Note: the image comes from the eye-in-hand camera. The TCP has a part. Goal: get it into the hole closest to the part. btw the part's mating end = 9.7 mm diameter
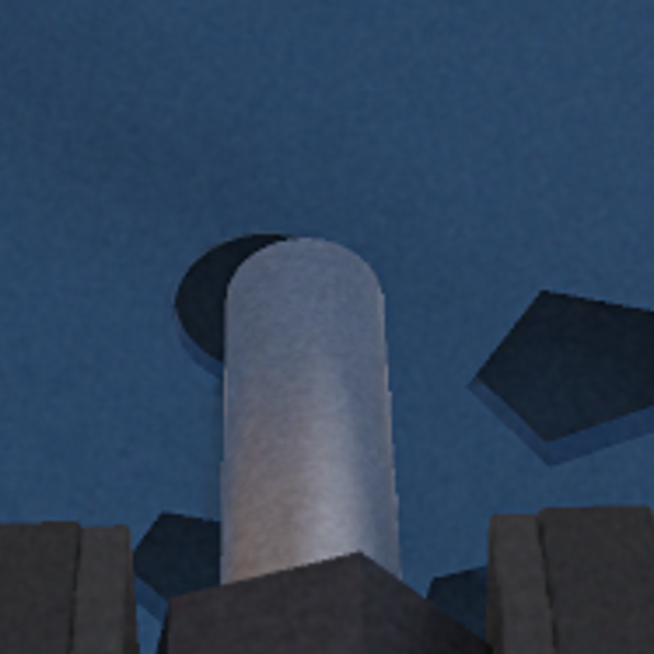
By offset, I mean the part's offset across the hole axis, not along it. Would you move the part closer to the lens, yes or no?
No
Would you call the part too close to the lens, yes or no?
Yes
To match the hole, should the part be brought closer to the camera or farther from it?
Farther
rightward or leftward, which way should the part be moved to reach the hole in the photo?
leftward
